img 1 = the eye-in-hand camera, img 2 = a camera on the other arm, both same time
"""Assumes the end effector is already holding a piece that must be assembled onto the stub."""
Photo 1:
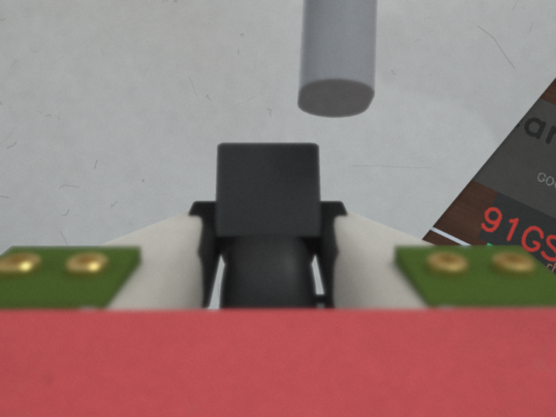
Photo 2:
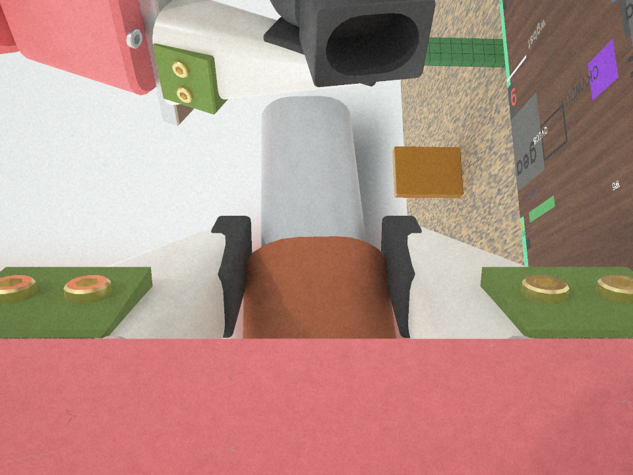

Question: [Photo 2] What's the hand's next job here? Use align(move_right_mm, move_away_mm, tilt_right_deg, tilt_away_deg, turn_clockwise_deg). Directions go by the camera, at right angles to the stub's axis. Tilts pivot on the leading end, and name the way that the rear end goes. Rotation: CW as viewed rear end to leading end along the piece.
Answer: align(-16.0, 9.5, 8, -2, 0)
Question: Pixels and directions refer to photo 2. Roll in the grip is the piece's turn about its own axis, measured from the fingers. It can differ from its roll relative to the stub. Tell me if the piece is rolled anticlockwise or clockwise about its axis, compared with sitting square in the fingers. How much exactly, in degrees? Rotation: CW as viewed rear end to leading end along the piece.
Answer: 0.0°
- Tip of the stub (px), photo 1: (334, 99)
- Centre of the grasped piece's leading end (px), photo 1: (268, 167)
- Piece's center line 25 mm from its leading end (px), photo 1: (268, 286)
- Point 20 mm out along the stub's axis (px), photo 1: (330, 205)
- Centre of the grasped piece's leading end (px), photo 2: (372, 45)
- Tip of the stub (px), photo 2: (305, 120)
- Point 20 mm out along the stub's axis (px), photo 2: (302, 62)
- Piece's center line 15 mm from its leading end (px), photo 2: (356, 8)
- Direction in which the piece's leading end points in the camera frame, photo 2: [0.19, 0.75, -0.63]
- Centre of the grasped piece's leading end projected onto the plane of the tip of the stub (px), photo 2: (378, 76)
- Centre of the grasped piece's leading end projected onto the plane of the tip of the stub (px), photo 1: (271, 121)
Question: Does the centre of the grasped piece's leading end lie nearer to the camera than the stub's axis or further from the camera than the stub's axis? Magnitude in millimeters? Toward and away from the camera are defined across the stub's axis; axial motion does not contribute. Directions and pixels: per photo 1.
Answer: Further, 13.9 mm
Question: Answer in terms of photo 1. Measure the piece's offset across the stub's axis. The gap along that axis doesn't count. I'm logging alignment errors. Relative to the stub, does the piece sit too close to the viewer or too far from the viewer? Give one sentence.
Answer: It sits too far from the viewer.
